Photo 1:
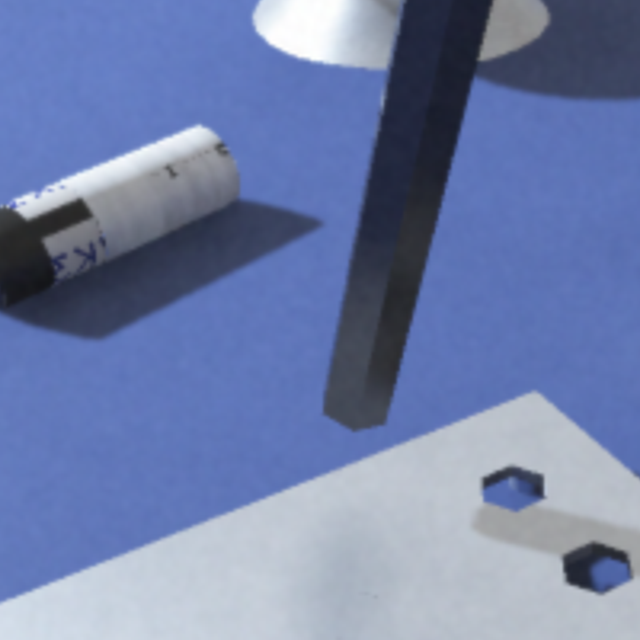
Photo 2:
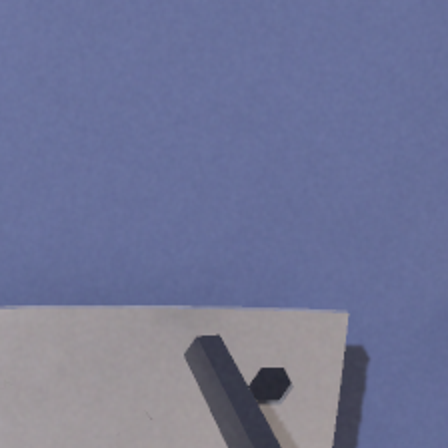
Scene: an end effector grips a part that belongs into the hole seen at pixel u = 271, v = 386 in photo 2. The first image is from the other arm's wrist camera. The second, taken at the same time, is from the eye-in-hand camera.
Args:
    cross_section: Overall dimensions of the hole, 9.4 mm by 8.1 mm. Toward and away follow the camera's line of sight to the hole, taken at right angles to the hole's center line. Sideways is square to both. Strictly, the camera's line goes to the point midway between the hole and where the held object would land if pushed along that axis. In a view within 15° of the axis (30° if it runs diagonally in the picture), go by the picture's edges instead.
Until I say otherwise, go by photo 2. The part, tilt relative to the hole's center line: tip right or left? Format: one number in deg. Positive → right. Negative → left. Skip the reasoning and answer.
-5
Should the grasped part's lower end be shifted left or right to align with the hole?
right
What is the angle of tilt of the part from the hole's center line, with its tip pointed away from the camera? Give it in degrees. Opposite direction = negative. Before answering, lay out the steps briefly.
If it were straight, the part would be seen about 21° from end-on
It's seen about 38° from end-on
Its tail end leans 38 - 21 = 17° away from the camera, so its tip points towards the camera
Answer: -17
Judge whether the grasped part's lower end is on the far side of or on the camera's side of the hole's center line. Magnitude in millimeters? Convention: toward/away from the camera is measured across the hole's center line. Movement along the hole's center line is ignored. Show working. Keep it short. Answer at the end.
Photo 2: tip at (205, 351), hole at (271, 386)
Photo 1: tip at (354, 410), hole at (513, 487)
Let g be the gap along the axis, d the offset away from photo 2's camera, and s the offset to the right in photo 2
s ≈ -9.2 mm
In photo 2 it looks -10.8 mm out along the axis: 0.42 g + 0.9 d + 0.06 s = -10.8
In photo 1 it looks 9.6 mm out along the axis: 0.77 g - 0.35 d + 0.54 s = 9.6
Solving: g = 11.3 mm, d = -16.7 mm
Answer: camera's side, 16.7 mm
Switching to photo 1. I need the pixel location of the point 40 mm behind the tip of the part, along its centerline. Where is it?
(422, 105)
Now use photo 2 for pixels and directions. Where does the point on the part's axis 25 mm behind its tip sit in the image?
(249, 436)
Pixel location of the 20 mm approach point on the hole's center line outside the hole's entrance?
(290, 429)
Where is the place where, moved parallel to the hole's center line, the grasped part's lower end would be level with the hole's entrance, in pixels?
(198, 330)
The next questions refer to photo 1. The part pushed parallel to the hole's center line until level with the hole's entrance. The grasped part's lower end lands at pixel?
(364, 483)
